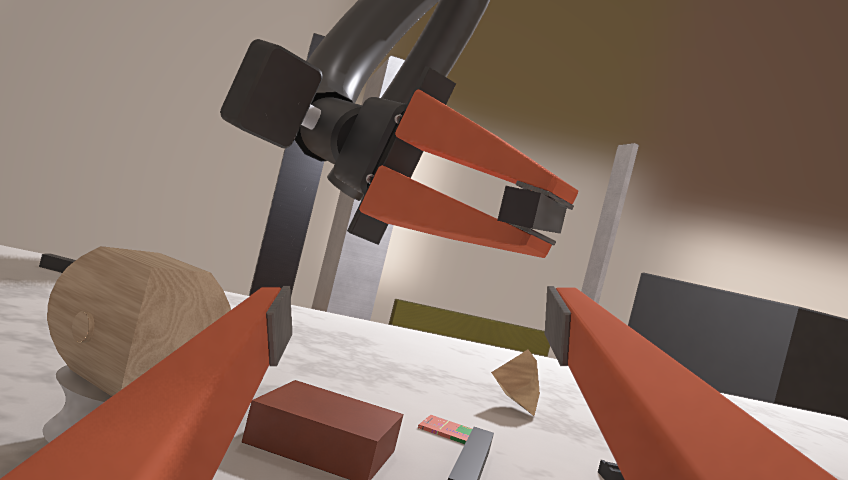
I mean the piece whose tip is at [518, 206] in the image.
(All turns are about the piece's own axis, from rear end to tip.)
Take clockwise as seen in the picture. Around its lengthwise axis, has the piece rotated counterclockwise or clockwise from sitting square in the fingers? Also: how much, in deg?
12° counterclockwise
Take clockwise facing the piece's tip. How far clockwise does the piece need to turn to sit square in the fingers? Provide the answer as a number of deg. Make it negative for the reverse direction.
12
